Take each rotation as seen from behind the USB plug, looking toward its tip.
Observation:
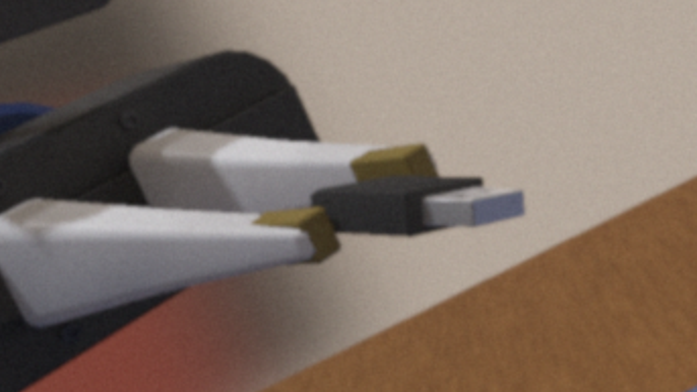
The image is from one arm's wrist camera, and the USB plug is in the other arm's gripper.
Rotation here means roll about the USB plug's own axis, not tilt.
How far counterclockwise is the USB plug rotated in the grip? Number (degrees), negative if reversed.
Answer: 20

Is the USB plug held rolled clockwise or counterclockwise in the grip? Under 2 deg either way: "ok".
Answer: Counterclockwise

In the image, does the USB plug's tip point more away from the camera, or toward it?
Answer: Toward
